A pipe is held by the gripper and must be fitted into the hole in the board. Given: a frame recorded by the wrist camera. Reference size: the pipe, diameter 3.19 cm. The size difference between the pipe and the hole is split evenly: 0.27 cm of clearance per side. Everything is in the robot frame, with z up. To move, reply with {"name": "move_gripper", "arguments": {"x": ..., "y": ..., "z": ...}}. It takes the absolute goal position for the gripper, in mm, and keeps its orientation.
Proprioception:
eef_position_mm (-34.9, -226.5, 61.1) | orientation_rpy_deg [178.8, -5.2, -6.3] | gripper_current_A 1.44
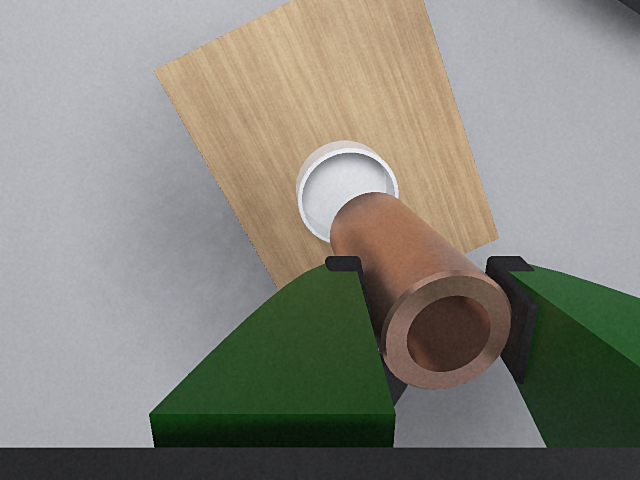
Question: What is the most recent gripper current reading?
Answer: 1.44 A

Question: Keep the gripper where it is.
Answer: {"name": "move_gripper", "arguments": {"x": -34.9, "y": -226.5, "z": 61.1}}
